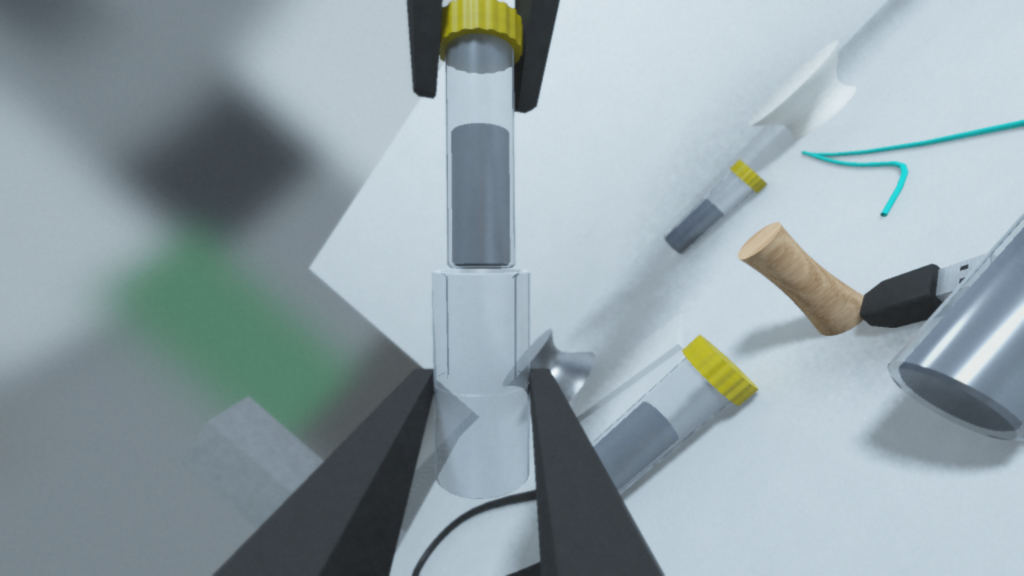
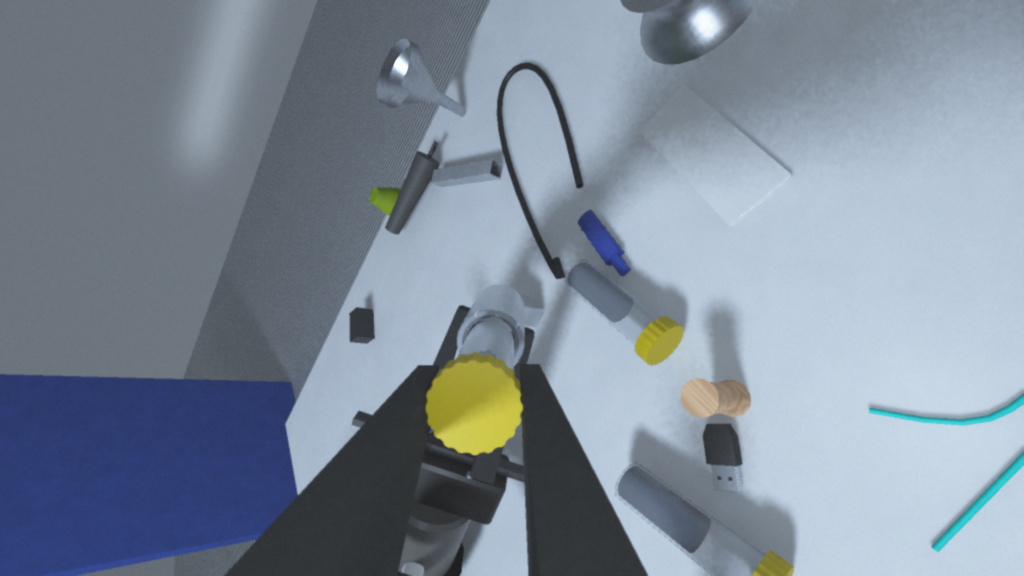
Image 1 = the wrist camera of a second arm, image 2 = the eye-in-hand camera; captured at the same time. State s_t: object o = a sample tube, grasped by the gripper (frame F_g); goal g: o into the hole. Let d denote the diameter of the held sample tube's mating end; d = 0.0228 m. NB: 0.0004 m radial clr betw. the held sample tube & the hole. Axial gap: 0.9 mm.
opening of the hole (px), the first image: (481, 270)
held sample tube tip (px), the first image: (481, 268)
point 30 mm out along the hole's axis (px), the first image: (480, 179)
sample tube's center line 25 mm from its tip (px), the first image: (480, 193)
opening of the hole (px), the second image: (490, 342)
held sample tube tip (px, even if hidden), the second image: (490, 343)
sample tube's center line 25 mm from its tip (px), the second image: (486, 357)
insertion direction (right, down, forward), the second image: [0.03, -0.18, 0.98]
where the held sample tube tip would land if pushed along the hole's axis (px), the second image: (490, 343)
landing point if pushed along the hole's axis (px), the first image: (481, 270)
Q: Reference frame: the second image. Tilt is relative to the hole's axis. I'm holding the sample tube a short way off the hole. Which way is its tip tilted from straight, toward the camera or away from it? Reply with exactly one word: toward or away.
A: away
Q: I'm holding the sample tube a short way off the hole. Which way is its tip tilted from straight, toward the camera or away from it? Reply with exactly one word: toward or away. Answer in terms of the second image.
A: away
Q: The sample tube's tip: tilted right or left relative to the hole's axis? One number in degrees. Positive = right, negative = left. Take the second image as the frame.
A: 0
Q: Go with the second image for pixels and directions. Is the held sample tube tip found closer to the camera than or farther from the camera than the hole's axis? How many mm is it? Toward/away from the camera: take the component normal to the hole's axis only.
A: 0.3 mm farther
